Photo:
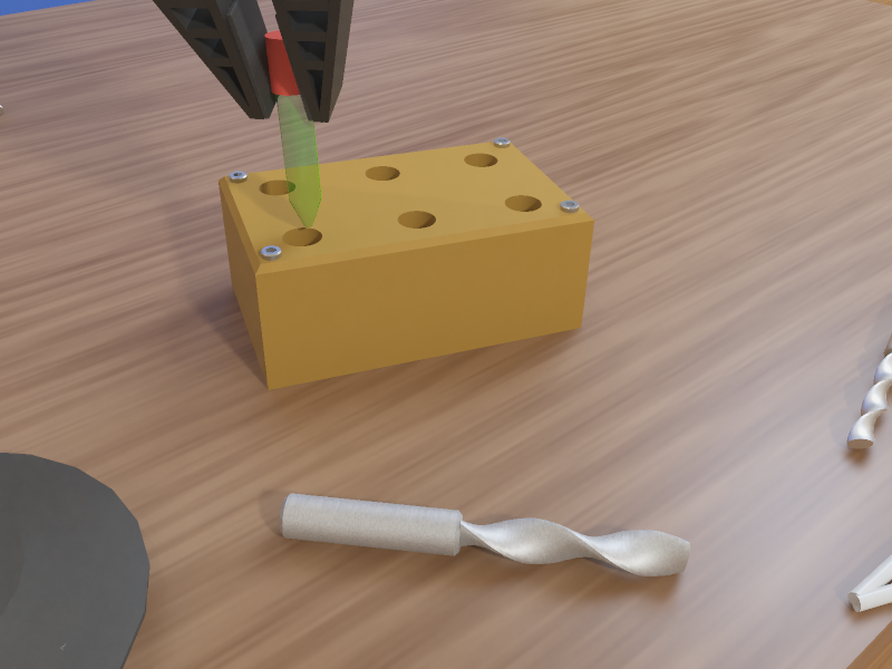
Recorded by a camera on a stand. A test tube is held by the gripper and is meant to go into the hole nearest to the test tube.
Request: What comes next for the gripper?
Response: Swing the test tube's top 2.1° right and 3.4° toward the camera, pivoting on its tip. Move the test tube 1.9 mm left and 2.1 mm toward the camera. Then push it straight in.
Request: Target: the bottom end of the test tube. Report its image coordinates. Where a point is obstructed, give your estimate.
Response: (308, 225)
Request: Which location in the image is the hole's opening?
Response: (302, 236)
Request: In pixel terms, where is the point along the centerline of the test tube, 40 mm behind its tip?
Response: (291, 79)
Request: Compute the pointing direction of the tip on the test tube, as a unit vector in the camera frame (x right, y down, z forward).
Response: [0.03, 0.85, 0.52]
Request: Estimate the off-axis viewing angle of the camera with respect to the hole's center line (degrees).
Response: 62.1°
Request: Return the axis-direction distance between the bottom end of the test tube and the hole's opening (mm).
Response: 2.2 mm
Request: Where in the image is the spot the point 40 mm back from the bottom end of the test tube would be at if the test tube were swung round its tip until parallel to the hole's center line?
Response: (297, 81)
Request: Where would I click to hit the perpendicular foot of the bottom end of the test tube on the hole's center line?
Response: (301, 229)
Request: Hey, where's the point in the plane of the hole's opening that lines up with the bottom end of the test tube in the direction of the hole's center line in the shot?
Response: (309, 232)
